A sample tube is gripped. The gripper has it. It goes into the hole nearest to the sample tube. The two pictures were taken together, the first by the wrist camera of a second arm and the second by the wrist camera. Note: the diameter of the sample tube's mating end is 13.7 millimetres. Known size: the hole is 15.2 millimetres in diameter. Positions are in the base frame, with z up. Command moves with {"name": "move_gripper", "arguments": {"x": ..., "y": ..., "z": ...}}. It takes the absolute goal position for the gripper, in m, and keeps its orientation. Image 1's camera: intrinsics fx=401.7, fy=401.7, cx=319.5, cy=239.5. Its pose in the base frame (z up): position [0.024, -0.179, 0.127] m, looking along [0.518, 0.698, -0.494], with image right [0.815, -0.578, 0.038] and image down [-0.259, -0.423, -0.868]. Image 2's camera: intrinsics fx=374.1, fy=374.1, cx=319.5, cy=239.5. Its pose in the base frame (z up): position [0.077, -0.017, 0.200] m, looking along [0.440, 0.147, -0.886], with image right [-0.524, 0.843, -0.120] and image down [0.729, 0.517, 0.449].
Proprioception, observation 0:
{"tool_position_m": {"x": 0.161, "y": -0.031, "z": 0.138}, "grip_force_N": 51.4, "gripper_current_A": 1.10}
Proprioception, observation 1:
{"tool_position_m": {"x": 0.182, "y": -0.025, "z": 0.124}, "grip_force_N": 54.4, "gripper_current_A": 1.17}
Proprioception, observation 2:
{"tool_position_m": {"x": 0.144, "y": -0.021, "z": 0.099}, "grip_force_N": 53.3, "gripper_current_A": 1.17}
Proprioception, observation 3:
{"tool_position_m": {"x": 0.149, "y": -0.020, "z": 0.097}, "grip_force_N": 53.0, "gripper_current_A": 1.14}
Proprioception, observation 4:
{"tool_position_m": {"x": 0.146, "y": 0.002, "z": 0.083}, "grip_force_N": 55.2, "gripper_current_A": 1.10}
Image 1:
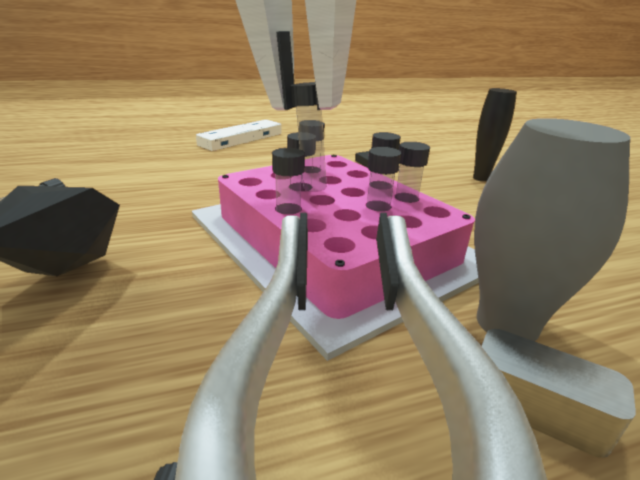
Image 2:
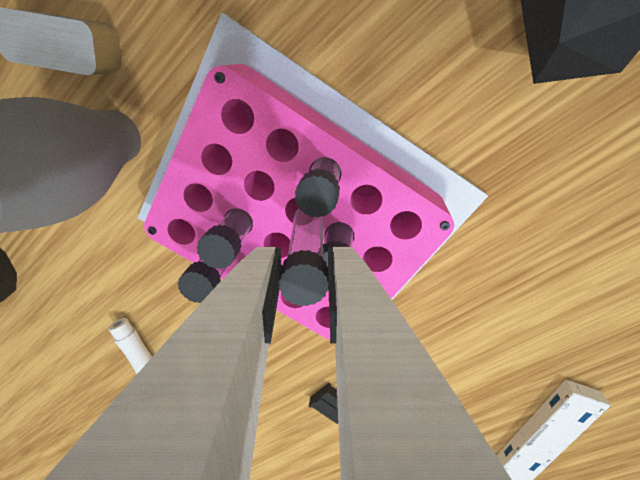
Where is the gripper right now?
{"x": 0.146, "y": 0.002, "z": 0.083}
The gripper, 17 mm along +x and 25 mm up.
{"name": "move_gripper", "arguments": {"x": 0.163, "y": 0.002, "z": 0.108}}
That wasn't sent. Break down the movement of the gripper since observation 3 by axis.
{"x": -0.003, "y": 0.022, "z": -0.014}
